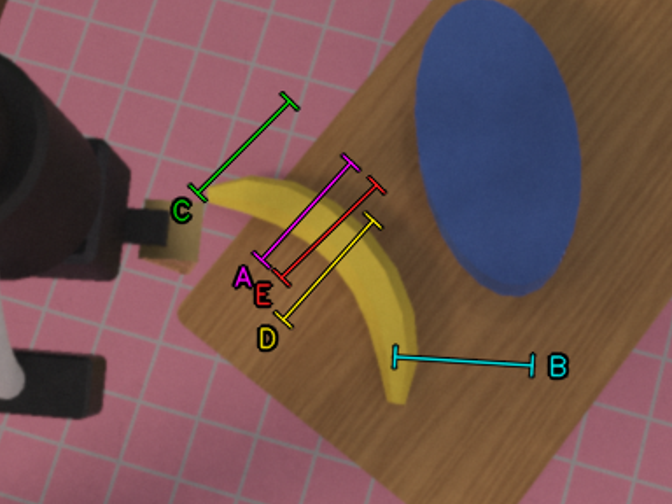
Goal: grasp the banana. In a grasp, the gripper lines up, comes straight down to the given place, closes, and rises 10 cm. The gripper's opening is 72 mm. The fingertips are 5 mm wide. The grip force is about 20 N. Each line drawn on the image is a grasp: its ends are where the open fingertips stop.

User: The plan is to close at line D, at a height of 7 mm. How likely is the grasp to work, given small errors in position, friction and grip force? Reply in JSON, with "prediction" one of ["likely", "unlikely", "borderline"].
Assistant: {"prediction": "likely"}
